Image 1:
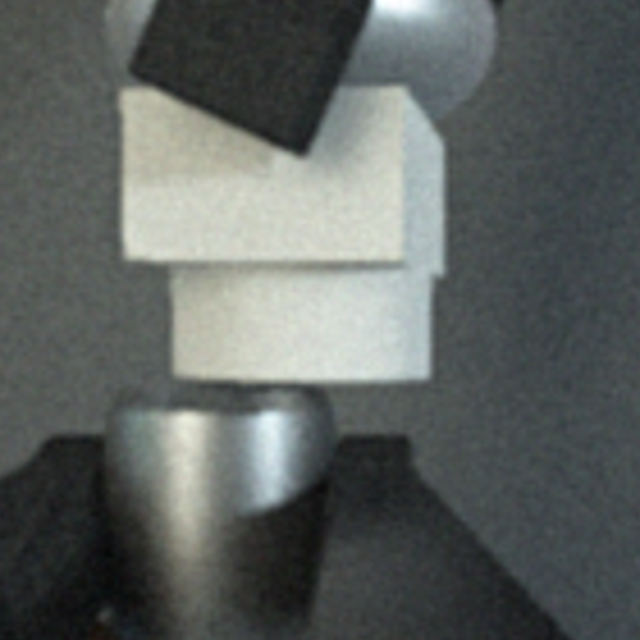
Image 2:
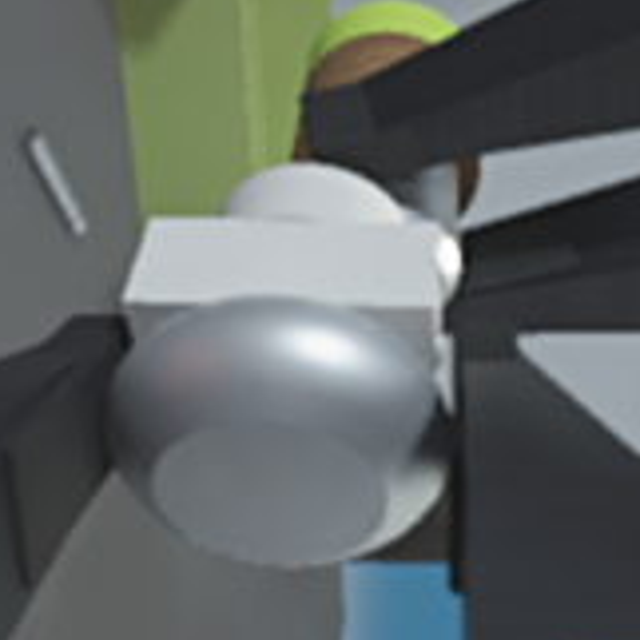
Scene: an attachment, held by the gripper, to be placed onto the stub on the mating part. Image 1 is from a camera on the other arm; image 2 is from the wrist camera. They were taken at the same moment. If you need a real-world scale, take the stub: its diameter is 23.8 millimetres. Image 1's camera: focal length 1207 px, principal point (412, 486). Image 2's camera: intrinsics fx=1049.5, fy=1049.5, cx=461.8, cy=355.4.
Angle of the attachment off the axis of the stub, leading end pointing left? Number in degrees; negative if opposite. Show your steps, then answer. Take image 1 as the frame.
Leading end at (302, 376)
20 mm back along its center line: (303, 190)
If it were straight, that would be at (305, 189)
The difference has a component of 2.3 px left
At about 9.31 px/mm, that's 2.3 / 9.31 = 0.2 mm
Its back end leans asin(0.2 / 20) = 1° that way, so its leading end points right
Answer: -1

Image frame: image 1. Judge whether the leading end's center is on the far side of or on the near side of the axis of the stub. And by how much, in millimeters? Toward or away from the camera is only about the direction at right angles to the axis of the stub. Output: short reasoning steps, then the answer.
Image 1: leading end at (302, 376), stub at (222, 384)
Image 2: leading end at (313, 245), stub at (378, 277)
Let g be the gap along the axis, d the offset away from image 1's camera, and s the offset to the right in image 1
s ≈ 8.5 mm
In image 1 it looks 1.1 mm out along the axis: 1.0 g + 0.07 d = 1.1
In image 2 it looks -9.5 mm across the axis (right is positive): -0.94 d - 0.34 s = -9.5
Solving: g = 0.6 mm, d = 7.0 mm
Answer: 7.0 mm to the far side

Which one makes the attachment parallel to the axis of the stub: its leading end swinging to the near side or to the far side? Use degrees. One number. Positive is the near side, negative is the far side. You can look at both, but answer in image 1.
-1
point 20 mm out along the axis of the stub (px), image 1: (223, 187)
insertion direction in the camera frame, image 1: [-0.03, 0.99, 0.15]
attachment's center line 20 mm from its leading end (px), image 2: (297, 342)
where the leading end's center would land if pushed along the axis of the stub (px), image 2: (314, 242)
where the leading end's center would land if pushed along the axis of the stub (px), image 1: (302, 382)
